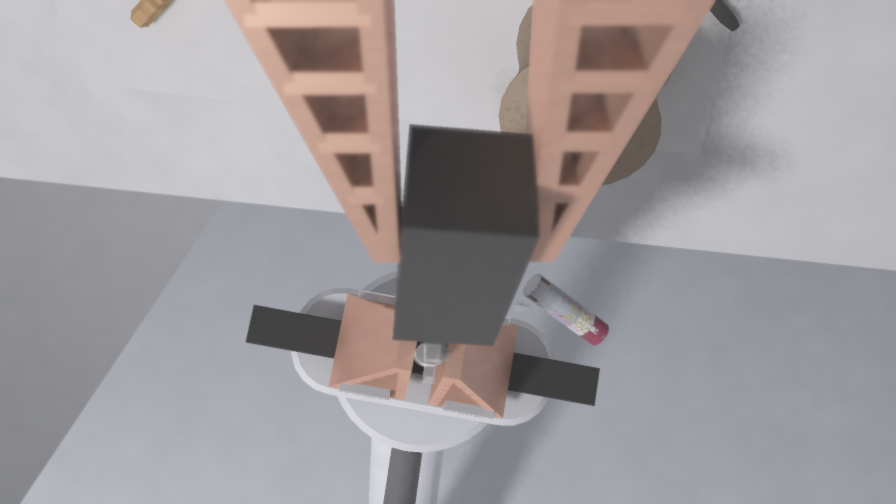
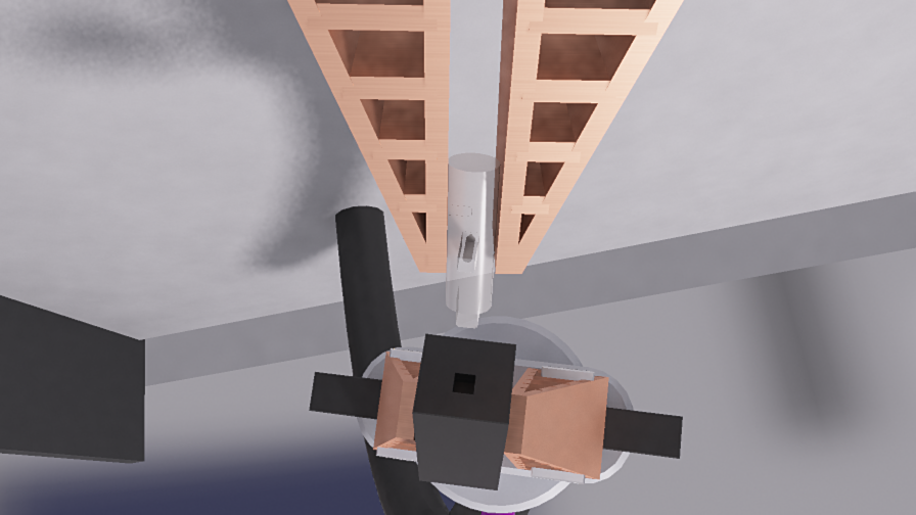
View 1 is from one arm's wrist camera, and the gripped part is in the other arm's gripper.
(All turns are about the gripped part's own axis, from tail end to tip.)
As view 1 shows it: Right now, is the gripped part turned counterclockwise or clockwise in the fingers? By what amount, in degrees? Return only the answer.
7.2° counterclockwise

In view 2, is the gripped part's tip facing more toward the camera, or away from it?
away

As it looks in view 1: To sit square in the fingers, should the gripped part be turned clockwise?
yes
